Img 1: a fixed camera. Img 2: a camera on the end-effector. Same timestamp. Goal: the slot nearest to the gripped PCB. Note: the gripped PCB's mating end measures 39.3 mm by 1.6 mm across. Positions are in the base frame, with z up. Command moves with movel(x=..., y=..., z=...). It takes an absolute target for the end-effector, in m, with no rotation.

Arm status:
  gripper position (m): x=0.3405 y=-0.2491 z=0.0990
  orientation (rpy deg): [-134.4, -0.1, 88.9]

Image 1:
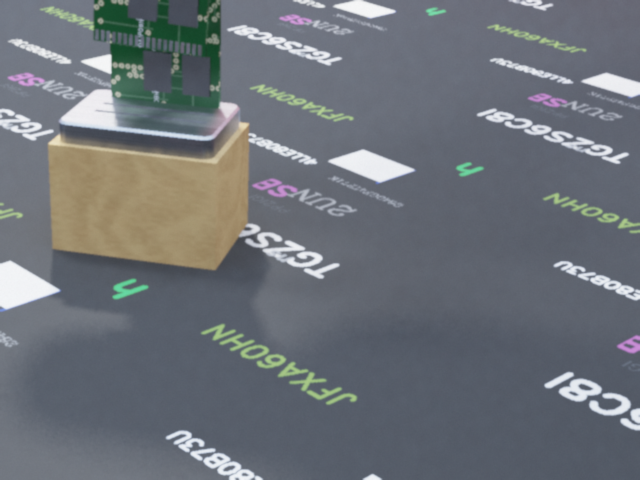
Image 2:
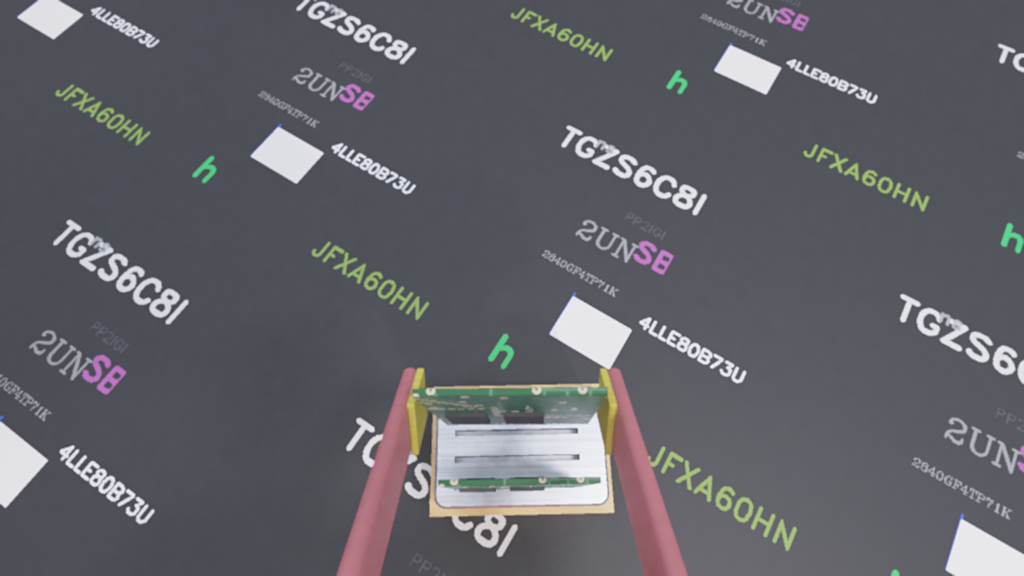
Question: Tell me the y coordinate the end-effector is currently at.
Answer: -0.2491 m
